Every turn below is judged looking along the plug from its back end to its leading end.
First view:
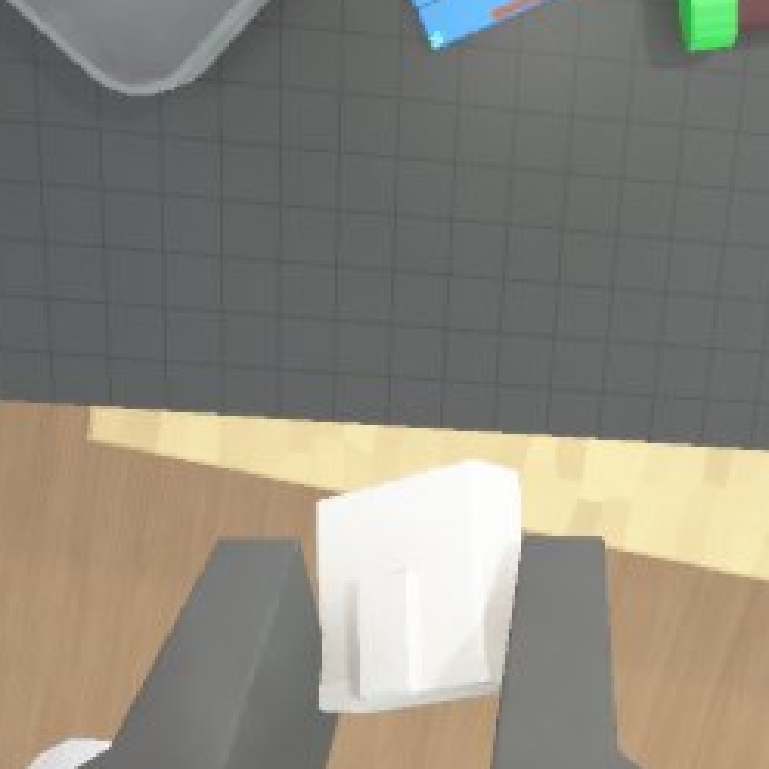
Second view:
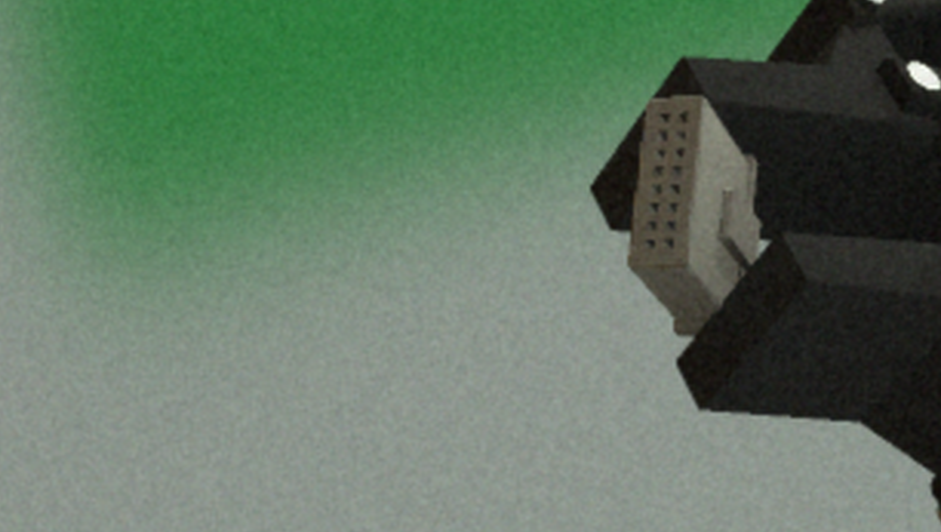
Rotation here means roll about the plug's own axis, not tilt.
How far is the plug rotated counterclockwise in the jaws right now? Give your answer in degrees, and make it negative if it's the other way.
32
